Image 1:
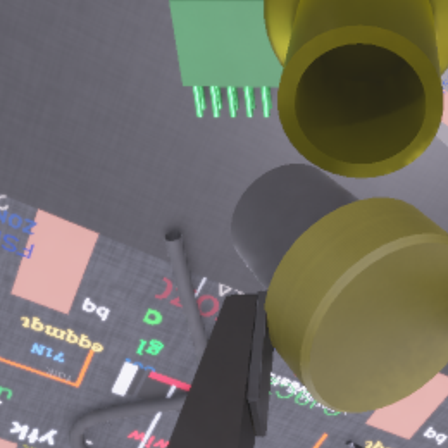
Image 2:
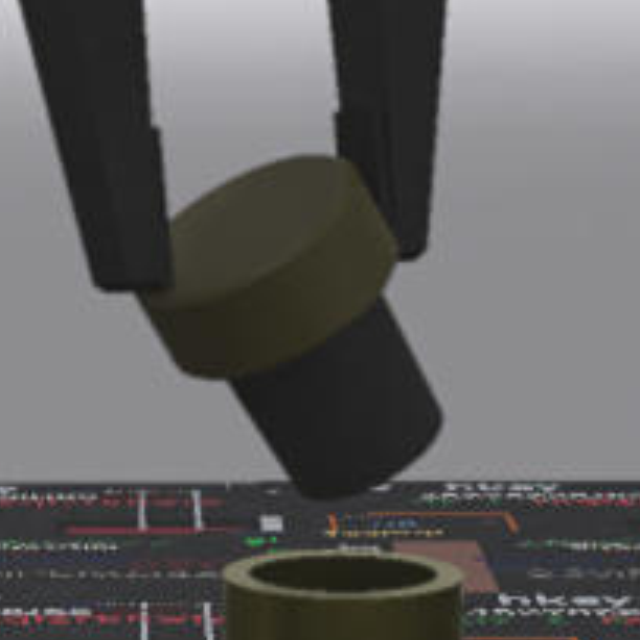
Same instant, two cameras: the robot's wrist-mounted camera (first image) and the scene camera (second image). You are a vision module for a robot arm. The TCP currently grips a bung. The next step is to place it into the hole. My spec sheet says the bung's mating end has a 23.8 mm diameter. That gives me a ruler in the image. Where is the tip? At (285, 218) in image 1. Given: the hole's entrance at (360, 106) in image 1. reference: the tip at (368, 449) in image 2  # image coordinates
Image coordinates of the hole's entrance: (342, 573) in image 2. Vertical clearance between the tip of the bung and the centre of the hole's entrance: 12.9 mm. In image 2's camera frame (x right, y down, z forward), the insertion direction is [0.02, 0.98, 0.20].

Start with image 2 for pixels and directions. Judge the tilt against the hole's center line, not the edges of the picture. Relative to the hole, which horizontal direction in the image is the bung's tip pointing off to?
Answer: Right
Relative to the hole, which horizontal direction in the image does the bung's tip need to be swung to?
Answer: Left
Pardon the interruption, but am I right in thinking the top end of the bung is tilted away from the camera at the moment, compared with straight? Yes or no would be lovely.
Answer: No
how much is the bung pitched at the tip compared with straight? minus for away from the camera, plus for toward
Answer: -20°
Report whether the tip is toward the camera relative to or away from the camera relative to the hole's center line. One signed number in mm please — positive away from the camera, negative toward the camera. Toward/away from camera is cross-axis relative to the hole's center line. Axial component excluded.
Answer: 21
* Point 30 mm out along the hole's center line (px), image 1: (355, 193)
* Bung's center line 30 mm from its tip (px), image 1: (370, 302)
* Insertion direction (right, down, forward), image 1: [0.02, -0.62, 0.78]
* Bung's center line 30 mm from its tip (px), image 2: (267, 274)
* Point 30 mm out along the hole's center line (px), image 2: (345, 347)
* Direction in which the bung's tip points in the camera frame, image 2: [0.51, 0.77, 0.39]
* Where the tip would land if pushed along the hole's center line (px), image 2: (367, 542)
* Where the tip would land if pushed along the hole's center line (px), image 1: (292, 181)
